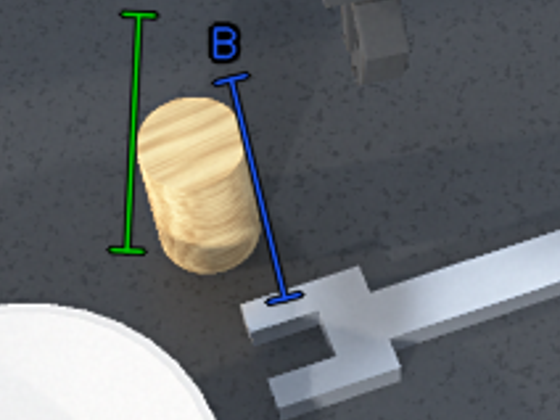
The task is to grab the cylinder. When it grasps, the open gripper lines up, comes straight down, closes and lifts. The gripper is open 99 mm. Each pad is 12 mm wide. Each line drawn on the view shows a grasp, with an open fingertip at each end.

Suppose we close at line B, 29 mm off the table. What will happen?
It slips out as the fingers close.
